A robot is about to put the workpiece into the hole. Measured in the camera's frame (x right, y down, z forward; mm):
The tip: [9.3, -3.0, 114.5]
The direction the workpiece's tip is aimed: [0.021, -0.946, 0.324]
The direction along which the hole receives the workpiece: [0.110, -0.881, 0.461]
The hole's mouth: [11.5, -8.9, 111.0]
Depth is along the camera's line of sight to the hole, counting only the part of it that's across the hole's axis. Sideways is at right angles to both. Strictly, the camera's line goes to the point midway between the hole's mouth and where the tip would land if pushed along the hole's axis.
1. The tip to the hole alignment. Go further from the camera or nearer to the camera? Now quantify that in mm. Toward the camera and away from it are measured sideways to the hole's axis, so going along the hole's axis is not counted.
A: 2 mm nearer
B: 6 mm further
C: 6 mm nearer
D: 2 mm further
C
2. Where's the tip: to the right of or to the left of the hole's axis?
left
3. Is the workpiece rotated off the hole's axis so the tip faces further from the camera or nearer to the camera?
nearer
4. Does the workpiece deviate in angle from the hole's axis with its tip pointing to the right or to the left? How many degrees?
4.6° left
